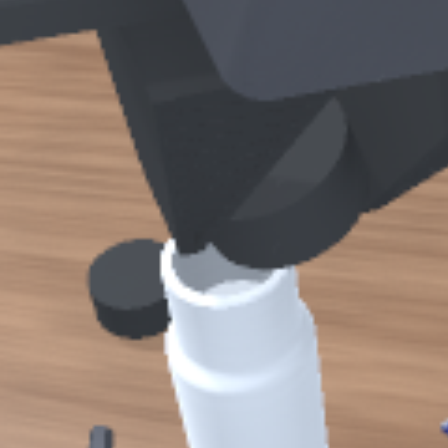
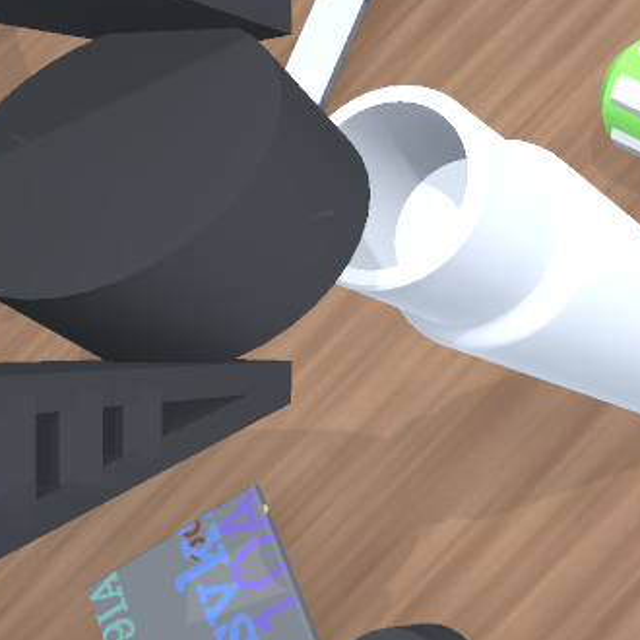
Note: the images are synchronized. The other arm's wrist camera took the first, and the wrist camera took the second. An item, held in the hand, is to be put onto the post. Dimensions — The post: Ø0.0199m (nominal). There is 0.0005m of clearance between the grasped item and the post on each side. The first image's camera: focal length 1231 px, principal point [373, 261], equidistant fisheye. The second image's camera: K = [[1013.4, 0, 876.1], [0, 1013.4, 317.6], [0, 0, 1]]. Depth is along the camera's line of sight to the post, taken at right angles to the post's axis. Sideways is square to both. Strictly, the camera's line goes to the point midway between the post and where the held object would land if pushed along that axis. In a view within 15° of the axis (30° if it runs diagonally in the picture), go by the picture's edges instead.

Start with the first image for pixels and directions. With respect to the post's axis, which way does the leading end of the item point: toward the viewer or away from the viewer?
Away
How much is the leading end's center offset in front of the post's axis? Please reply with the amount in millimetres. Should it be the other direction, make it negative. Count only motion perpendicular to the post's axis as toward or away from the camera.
2
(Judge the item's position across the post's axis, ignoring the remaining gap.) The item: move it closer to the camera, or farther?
Farther
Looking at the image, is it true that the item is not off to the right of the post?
No
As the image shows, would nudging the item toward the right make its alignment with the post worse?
Yes
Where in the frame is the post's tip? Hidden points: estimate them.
[226, 255]
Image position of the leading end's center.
[287, 199]
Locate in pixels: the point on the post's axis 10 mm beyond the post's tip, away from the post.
[218, 206]
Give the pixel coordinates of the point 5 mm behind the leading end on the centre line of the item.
[275, 177]
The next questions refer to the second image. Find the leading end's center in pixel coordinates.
[223, 237]
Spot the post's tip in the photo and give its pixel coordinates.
[384, 184]
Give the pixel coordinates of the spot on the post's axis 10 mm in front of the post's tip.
[309, 141]
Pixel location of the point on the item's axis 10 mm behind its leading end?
[128, 161]
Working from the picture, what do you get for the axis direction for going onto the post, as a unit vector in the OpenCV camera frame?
[0.15, 0.22, 0.96]
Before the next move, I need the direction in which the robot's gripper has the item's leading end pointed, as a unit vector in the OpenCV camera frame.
[0.12, 0.48, 0.87]
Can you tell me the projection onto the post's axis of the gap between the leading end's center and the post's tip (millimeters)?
11 mm
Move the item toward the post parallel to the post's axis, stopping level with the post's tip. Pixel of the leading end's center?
[318, 274]
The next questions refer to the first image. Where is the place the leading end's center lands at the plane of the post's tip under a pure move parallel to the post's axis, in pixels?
[293, 255]
